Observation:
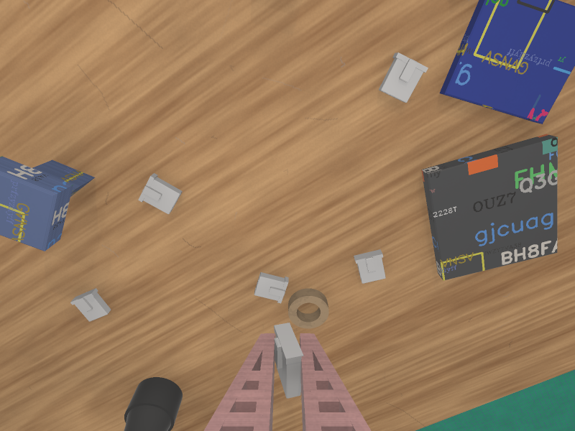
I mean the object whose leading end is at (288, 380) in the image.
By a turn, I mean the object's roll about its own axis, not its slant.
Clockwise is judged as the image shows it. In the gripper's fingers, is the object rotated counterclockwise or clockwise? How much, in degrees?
Counterclockwise, 15.2°
